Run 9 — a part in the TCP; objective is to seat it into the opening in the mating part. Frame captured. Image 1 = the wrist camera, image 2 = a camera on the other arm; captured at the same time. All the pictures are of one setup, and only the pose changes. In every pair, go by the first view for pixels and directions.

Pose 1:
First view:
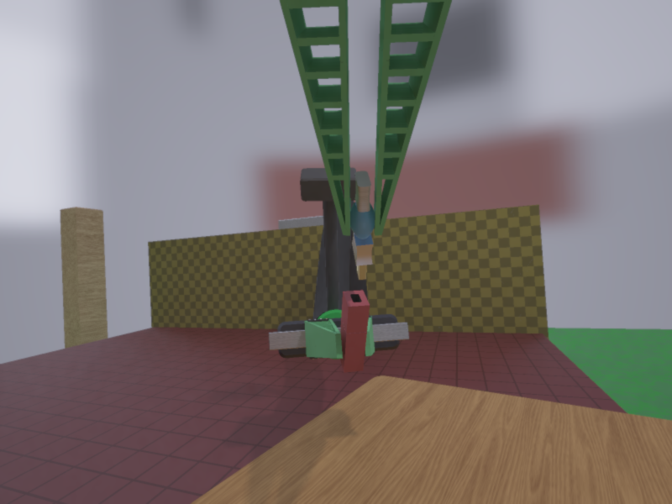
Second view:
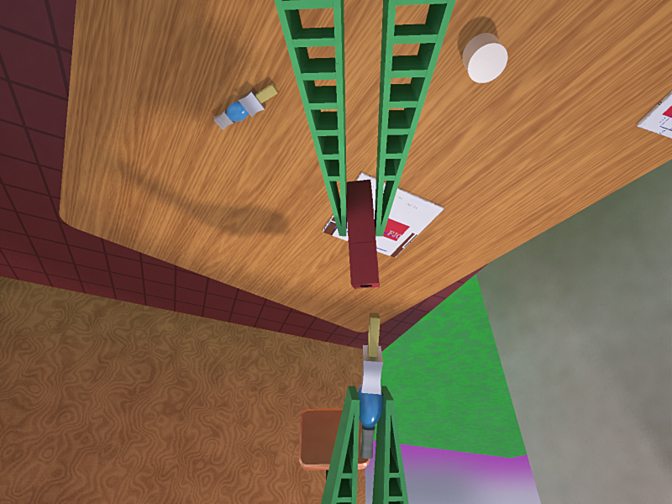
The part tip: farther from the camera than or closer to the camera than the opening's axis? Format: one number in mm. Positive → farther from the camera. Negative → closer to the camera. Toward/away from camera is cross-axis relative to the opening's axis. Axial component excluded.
3.4
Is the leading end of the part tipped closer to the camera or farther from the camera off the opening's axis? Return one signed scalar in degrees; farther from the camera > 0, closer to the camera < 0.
21
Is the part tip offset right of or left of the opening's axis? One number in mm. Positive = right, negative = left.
1.9
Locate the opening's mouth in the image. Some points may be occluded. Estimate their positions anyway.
(355, 298)
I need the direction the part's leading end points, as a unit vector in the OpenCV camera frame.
[0.05, 0.70, 0.71]

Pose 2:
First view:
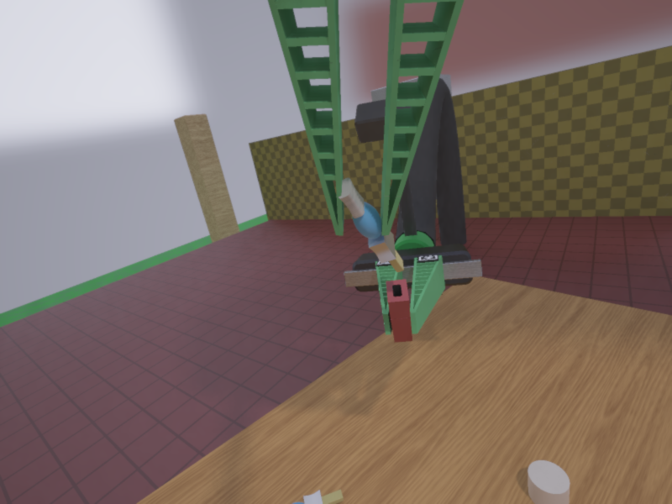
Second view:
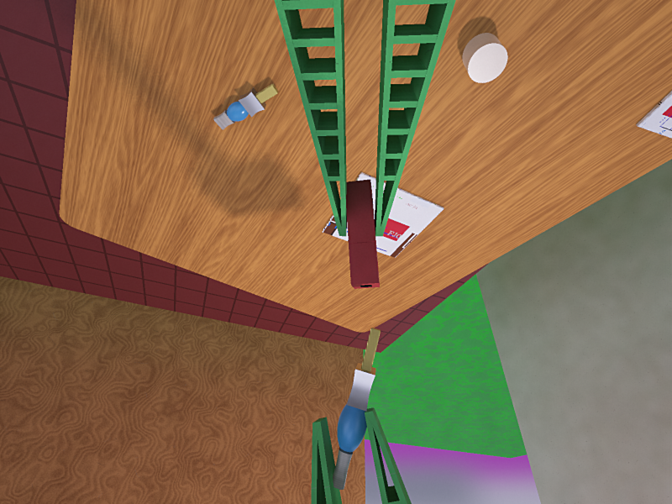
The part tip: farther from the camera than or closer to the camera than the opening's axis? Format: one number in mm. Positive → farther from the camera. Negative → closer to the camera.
1.9
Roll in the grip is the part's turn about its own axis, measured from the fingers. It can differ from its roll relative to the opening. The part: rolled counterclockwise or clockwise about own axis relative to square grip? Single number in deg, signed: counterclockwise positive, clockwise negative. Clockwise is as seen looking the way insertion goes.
1
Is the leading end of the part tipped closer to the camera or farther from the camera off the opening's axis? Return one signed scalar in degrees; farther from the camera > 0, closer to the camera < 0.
3
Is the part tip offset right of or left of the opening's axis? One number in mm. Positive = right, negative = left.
2.7
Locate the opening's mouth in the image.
(397, 290)
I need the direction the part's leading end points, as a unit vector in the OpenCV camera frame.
[0.50, 0.57, 0.65]

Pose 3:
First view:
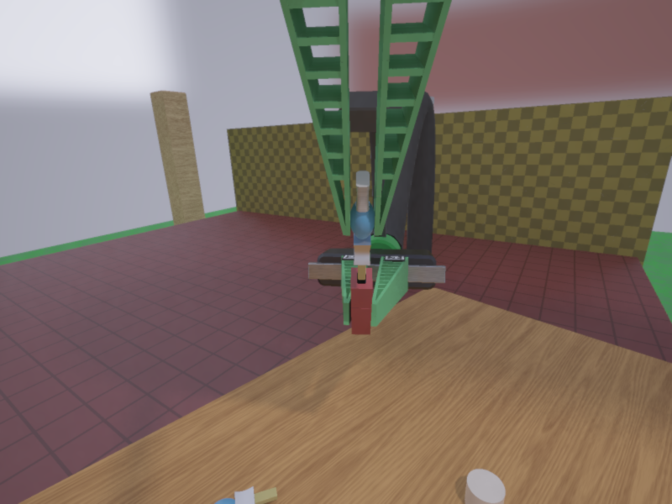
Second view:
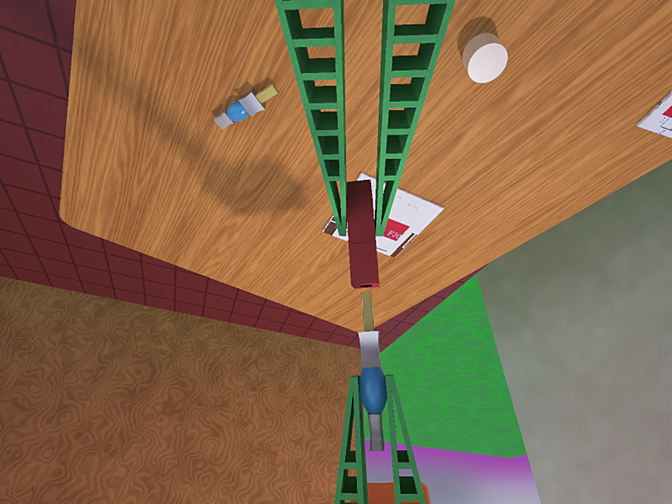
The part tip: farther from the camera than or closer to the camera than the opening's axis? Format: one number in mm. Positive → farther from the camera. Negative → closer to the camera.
0.0
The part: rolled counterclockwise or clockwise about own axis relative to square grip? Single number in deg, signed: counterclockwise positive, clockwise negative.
0
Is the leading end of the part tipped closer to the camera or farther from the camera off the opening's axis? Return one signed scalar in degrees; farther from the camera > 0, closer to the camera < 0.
0
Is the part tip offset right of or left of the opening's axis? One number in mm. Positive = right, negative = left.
0.0
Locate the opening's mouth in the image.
(361, 277)
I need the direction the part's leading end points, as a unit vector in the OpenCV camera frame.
[0.05, 0.70, 0.71]

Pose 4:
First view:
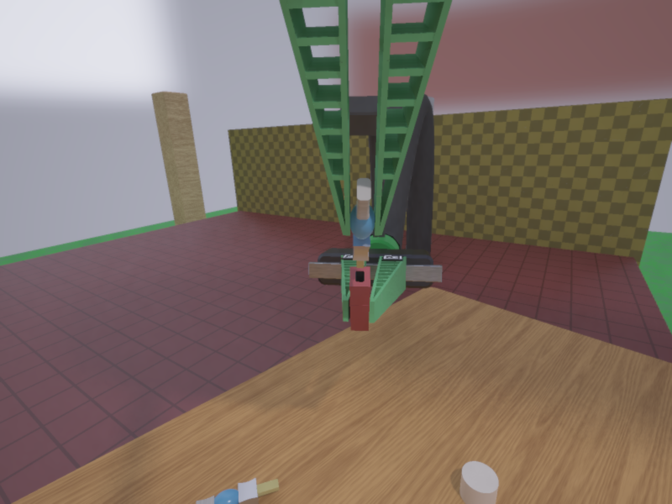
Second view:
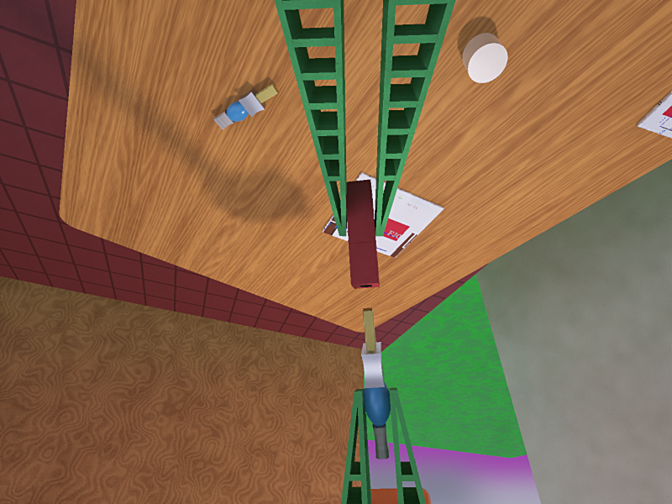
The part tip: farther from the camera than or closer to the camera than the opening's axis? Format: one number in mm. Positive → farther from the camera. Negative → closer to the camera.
1.3
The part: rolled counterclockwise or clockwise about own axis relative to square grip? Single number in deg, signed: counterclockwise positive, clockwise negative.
0
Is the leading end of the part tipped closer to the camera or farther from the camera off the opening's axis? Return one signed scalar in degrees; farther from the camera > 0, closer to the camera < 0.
14
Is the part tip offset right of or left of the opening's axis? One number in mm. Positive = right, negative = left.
0.0
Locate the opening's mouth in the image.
(359, 276)
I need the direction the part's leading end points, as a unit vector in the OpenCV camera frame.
[0.03, 0.51, 0.86]
